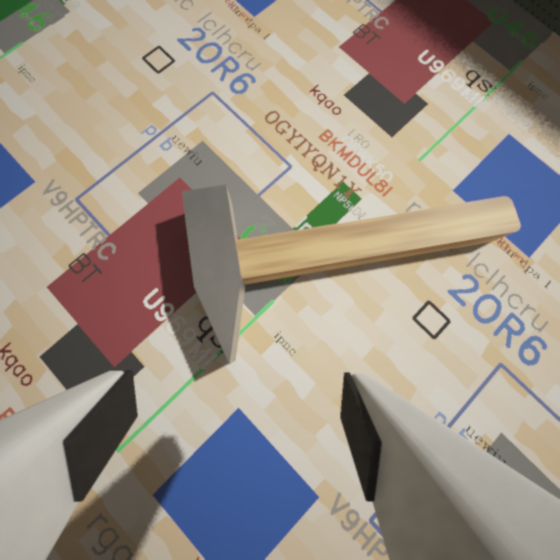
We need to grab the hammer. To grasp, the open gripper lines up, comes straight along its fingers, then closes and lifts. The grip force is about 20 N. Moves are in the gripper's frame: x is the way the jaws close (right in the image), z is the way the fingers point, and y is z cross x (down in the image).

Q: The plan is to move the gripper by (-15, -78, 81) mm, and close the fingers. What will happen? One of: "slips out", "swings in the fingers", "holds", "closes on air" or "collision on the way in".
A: closes on air

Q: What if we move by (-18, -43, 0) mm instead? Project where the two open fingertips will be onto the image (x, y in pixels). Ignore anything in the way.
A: (54, 258) and (288, 262)

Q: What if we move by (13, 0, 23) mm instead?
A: (196, 357) and (361, 359)
